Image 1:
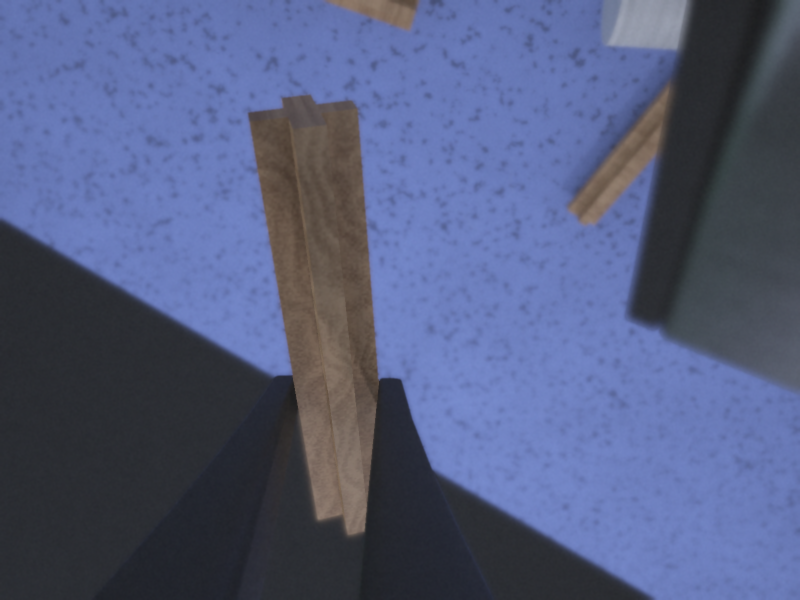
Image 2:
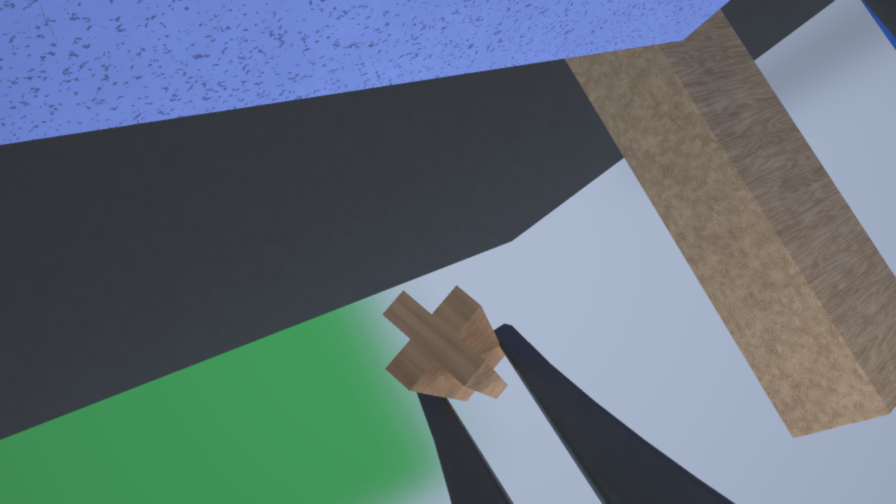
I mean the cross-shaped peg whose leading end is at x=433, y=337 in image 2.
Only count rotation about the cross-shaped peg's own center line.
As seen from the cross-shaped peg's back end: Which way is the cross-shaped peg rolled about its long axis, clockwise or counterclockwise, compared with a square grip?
Clockwise
